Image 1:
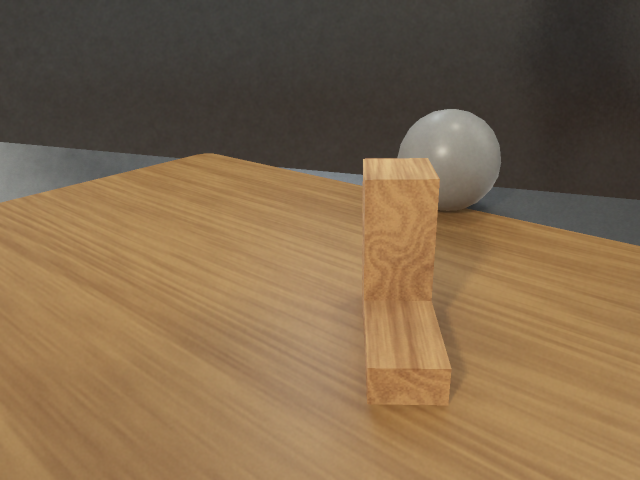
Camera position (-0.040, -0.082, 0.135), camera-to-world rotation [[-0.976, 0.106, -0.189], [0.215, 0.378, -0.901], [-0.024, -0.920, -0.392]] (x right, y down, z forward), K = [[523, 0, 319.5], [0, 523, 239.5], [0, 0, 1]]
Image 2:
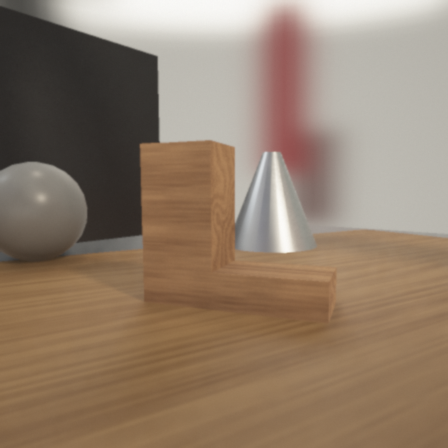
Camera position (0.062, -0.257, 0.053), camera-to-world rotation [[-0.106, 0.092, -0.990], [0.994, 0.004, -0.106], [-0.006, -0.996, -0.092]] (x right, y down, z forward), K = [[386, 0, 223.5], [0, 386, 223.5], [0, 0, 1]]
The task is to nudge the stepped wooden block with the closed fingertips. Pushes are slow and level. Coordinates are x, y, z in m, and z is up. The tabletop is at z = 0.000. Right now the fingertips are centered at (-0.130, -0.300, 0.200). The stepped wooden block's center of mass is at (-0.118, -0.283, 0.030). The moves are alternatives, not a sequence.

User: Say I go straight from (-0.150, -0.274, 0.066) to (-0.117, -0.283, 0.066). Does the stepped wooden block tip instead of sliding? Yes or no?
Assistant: Yes

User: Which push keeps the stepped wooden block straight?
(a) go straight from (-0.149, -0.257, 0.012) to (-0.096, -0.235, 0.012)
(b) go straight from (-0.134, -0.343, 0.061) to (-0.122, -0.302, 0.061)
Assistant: (b)

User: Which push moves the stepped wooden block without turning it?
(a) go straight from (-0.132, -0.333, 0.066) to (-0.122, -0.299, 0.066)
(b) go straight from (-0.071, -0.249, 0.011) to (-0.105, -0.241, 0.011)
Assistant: (a)
